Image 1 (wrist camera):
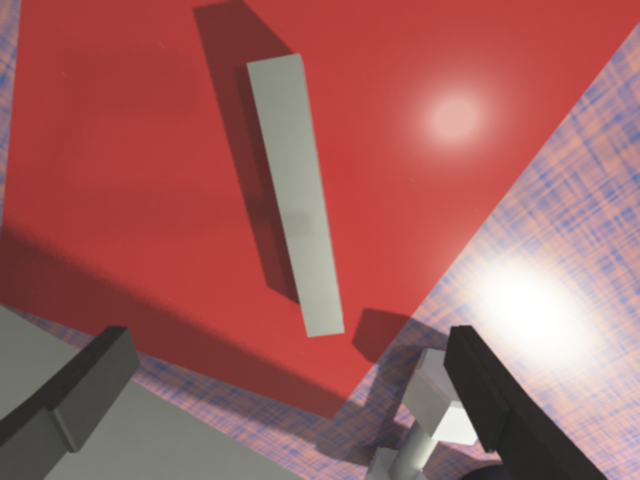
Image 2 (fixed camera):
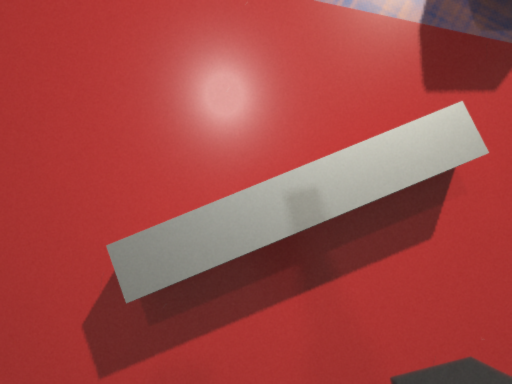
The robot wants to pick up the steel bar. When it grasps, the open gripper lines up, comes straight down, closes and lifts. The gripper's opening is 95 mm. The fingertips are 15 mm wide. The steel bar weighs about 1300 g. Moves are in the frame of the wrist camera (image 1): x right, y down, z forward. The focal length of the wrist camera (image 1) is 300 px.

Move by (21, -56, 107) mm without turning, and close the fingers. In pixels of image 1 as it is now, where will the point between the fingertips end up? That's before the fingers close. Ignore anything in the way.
(338, 204)

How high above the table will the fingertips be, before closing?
19 mm

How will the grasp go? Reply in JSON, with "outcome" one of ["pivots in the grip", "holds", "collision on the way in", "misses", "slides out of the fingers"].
{"outcome": "holds"}

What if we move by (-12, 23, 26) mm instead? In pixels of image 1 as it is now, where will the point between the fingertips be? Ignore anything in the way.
(265, 381)

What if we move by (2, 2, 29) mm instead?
(302, 323)

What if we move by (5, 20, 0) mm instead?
(305, 412)

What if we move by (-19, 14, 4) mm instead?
(231, 385)

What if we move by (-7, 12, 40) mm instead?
(283, 341)

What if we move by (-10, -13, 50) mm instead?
(279, 280)

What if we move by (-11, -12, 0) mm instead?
(254, 304)

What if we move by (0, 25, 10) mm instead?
(293, 407)
